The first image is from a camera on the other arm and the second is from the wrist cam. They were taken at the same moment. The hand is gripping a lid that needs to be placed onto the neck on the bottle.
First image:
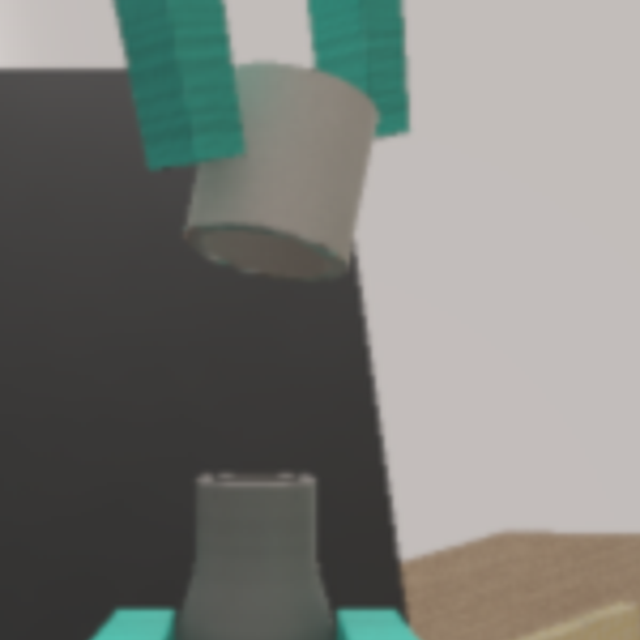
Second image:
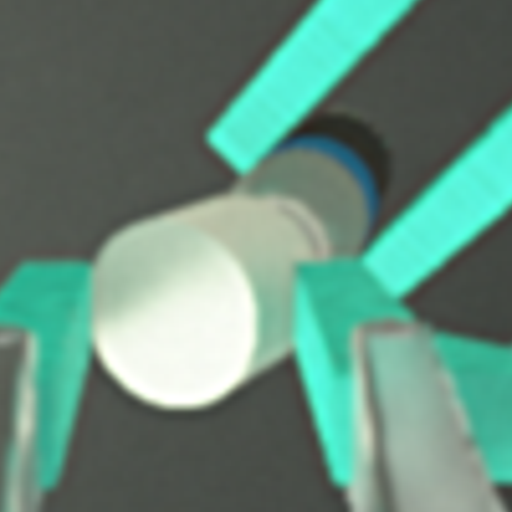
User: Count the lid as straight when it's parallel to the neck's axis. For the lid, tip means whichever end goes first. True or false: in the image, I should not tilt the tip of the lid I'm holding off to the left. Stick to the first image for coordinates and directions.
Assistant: True

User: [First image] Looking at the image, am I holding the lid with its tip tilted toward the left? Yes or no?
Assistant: Yes

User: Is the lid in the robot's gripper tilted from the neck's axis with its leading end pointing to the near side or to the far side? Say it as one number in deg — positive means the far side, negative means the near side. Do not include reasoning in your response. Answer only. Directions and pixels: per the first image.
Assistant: -11

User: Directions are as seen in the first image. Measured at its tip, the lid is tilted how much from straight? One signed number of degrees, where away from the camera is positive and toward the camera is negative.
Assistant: -11°

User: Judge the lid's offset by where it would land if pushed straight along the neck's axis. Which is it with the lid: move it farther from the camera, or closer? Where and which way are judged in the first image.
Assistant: Move it farther from the camera, 1.7 mm.
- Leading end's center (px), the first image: [265, 254]
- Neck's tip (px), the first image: [256, 478]
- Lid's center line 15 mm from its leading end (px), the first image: [289, 137]
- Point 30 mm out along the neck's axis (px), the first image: [256, 243]
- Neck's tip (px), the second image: [273, 251]
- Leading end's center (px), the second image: [242, 280]
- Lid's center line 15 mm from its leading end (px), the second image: [186, 306]
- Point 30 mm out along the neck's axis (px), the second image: [238, 299]
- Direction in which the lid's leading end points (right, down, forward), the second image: [0.45, -0.21, 0.87]
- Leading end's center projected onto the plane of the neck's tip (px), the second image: [275, 237]
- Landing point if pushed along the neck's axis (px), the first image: [265, 479]

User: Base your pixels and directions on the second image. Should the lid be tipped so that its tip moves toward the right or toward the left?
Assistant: Its tip should move toward the left.

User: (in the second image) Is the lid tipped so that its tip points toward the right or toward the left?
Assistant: Its tip points toward the right.
